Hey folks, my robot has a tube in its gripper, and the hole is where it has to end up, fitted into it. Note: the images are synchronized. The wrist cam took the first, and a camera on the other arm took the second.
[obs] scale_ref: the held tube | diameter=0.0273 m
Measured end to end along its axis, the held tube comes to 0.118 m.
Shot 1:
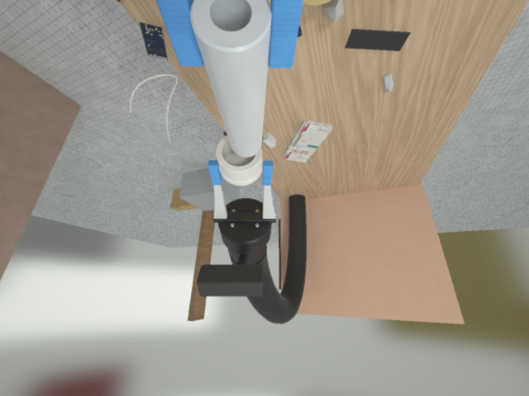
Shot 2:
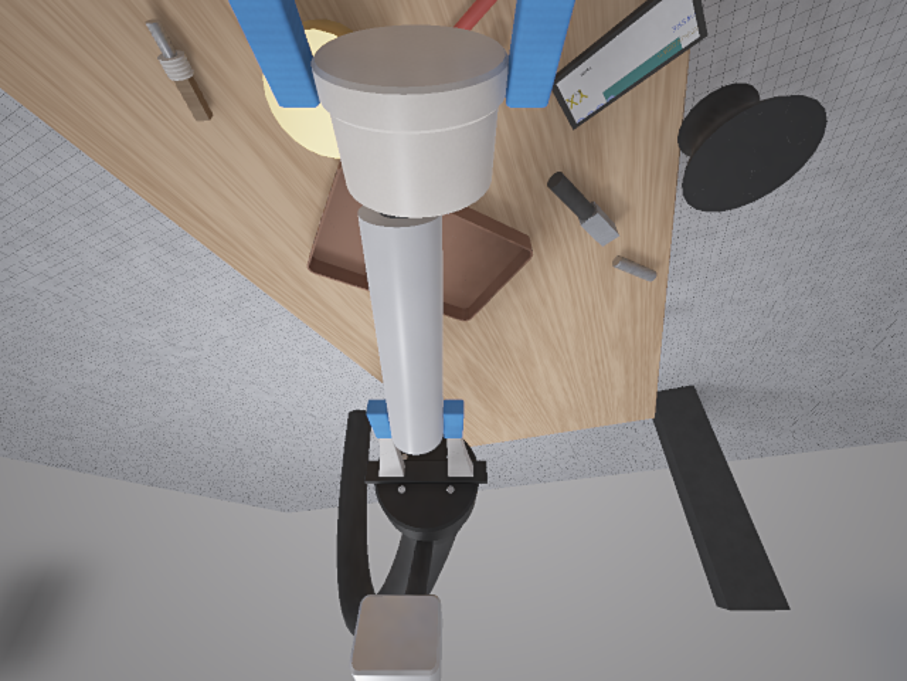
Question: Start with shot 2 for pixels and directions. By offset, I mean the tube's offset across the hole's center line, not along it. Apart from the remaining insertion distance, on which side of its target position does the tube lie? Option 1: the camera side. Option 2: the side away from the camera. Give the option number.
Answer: 2
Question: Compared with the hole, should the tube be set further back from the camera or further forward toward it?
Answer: Further forward
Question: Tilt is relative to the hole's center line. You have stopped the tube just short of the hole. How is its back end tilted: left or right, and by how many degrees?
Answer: Left, 2°
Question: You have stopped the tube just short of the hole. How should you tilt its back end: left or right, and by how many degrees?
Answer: Right, 2°
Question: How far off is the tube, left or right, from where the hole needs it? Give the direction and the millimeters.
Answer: 7.0 mm left
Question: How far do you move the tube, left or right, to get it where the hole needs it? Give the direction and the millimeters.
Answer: 7.0 mm right
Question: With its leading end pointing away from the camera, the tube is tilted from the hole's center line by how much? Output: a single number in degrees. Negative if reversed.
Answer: 13
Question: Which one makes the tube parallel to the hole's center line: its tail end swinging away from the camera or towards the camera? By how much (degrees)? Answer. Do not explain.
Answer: 13 deg away
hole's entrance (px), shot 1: (238, 151)
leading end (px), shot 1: (246, 142)
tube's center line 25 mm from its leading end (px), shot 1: (244, 130)
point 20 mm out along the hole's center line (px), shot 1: (237, 138)
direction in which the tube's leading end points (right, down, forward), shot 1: [-0.04, 0.11, 0.99]
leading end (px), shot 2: (400, 210)
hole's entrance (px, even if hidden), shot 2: (419, 175)
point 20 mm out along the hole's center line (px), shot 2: (423, 232)
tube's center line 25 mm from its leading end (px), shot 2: (405, 278)
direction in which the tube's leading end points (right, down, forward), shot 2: [0.01, -0.77, -0.64]
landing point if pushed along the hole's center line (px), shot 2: (395, 173)
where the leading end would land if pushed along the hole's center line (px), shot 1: (246, 149)
